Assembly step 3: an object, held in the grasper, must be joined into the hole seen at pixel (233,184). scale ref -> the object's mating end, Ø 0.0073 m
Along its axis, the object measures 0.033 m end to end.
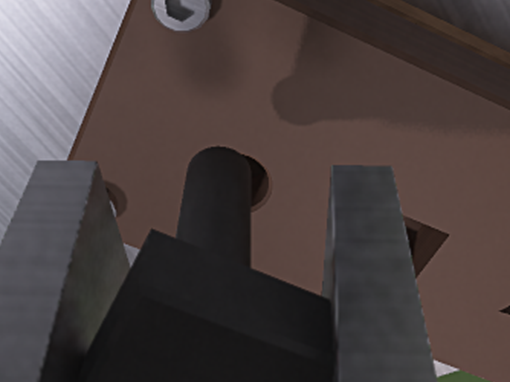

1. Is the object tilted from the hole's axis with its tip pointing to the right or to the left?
Left
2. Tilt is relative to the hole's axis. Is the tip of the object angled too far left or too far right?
Too far left
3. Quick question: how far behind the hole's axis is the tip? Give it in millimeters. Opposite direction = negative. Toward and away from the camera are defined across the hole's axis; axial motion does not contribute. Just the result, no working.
-8.8
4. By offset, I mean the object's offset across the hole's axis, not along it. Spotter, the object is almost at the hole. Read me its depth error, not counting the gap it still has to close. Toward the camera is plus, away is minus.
+8.8 mm
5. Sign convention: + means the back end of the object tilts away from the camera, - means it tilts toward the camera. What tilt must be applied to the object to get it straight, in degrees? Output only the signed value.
+6
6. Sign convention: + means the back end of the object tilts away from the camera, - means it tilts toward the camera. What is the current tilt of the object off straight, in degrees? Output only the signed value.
-6
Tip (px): (219, 174)
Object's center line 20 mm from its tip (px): (209, 289)
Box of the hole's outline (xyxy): [198, 155, 268, 212]
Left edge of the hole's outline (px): (199, 179)
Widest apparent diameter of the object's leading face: 65 px
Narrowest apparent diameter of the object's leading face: 56 px
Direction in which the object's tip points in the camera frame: [-0.04, -0.40, 0.91]
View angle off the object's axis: 30°
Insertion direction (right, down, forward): [0.03, -0.48, 0.88]
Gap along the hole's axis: 10.7 mm
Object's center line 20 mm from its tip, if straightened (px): (195, 305)
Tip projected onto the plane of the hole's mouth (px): (227, 126)
